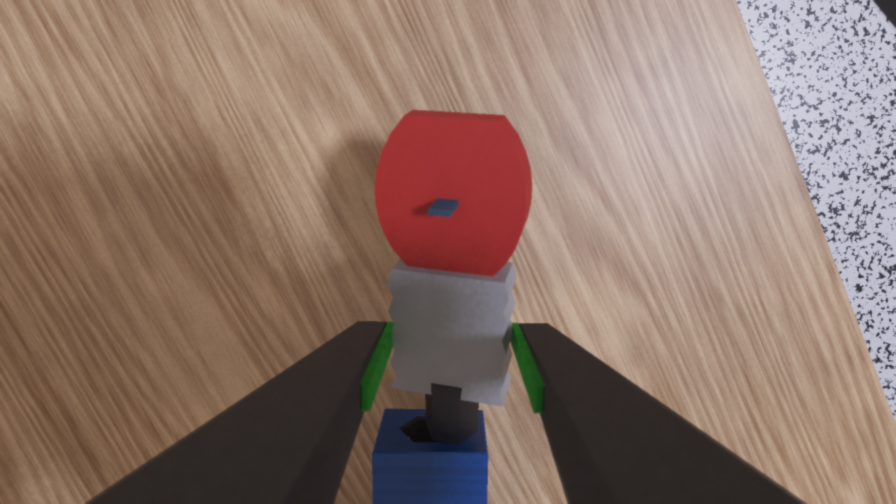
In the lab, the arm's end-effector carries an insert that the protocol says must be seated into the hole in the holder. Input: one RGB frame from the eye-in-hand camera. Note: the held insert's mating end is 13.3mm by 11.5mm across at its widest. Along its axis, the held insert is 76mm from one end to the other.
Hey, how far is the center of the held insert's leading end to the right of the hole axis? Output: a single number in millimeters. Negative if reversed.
4.8
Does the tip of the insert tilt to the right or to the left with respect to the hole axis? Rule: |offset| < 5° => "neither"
neither
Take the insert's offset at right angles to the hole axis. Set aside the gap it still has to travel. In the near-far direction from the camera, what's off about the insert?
It's too near the camera.
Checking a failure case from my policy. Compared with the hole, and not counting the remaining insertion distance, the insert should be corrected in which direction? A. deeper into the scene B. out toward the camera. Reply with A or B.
A
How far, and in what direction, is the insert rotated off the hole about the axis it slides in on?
14 degrees clockwise
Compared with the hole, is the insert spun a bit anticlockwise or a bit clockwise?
clockwise
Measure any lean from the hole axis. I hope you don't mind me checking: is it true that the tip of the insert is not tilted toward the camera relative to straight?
Yes
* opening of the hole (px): (432, 428)
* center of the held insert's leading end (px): (451, 427)
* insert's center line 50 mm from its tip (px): (453, 240)
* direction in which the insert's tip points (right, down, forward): [-0.01, 0.91, 0.41]
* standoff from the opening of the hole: 1.7 mm
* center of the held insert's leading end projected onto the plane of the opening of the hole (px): (451, 434)
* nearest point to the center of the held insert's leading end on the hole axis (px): (432, 422)
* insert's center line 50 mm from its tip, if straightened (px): (453, 224)
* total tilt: 15°
